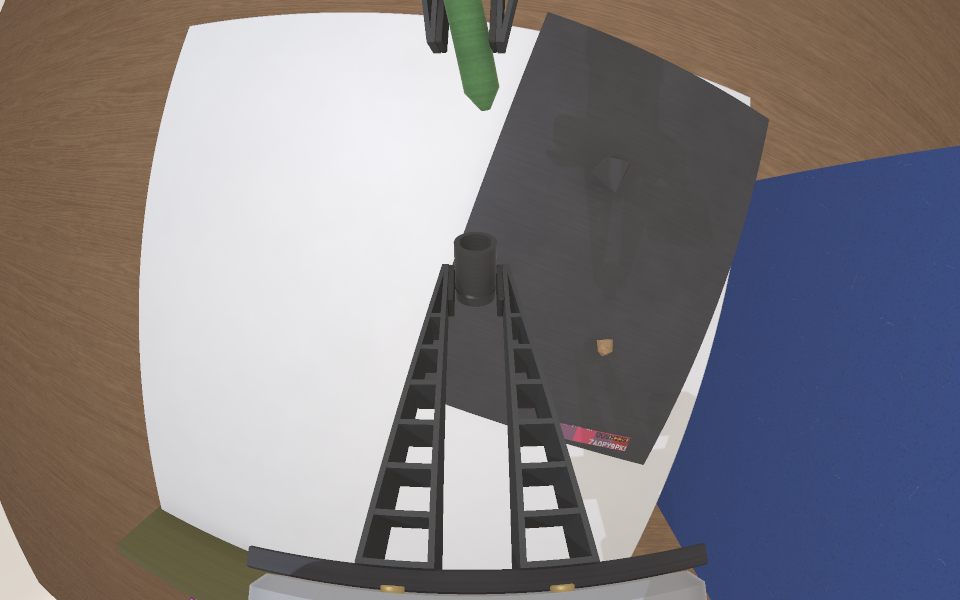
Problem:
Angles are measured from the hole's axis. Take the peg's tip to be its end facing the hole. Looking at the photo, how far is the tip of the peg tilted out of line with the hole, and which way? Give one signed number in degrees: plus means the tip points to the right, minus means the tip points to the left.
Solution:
11°
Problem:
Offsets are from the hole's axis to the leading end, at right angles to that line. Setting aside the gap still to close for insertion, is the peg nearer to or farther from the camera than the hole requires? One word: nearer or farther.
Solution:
farther
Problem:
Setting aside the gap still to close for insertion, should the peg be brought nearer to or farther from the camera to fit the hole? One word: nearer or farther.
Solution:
nearer
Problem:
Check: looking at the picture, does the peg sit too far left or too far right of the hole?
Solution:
Too far right
